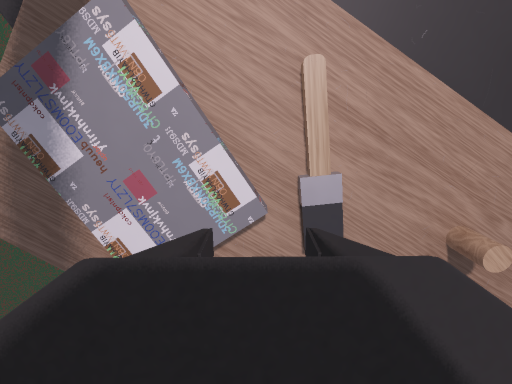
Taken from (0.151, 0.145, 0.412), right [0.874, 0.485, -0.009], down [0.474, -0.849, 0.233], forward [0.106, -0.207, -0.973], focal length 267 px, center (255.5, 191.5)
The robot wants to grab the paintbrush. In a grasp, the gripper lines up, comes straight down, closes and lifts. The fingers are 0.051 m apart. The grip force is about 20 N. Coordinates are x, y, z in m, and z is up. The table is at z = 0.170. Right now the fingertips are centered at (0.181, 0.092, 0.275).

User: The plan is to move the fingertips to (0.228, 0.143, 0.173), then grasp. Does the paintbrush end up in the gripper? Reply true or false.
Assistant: false

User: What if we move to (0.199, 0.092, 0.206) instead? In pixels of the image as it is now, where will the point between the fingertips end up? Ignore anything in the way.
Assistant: (278, 216)

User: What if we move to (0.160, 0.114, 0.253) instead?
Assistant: (246, 181)

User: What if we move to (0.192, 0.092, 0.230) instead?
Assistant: (272, 222)

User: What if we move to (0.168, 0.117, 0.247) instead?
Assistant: (260, 181)

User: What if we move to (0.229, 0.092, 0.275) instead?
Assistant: (332, 279)

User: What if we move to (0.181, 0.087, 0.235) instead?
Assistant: (255, 223)

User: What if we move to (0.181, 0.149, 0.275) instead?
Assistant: (313, 150)

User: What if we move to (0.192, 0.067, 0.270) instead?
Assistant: (254, 280)
